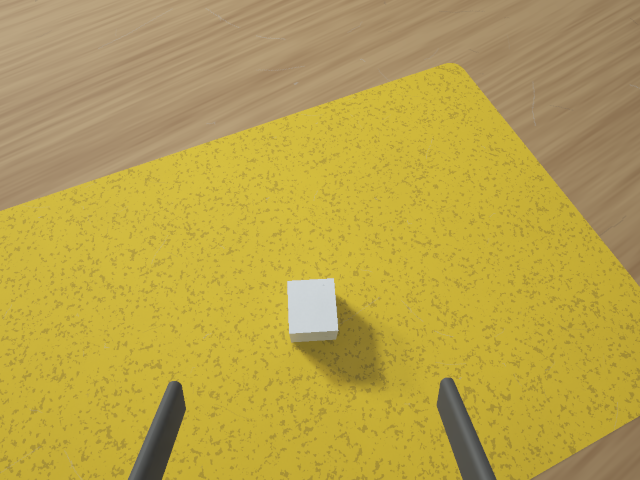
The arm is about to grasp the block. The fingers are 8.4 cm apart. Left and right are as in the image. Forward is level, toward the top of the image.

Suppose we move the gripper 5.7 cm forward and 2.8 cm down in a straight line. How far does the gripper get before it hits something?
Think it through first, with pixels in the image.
Path of the gripper's tip: (312, 392) to (314, 264)
Height above the table: 4.6 cm to 1.8 cm
Nothing is in the way.
Answer: All the way
